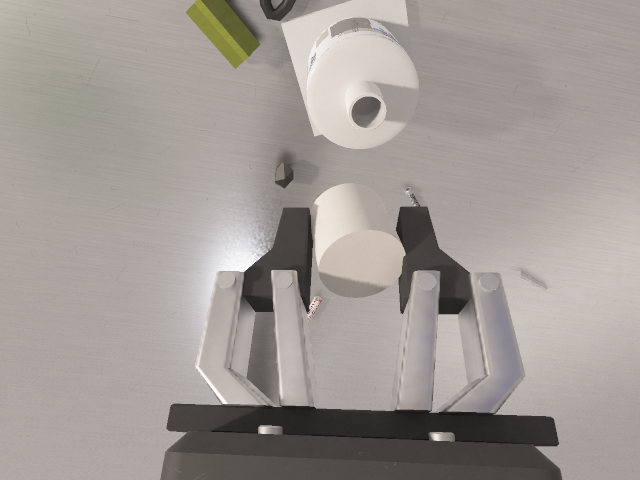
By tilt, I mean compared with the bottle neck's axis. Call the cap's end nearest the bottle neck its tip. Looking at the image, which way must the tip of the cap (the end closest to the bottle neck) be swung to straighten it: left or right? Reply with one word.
right
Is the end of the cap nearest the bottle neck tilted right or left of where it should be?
left
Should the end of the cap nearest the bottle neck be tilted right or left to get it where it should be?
right
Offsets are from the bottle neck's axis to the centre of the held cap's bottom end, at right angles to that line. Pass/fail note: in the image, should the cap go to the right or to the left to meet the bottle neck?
To the right
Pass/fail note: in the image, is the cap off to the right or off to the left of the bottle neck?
Off to the left
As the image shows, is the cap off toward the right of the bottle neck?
No
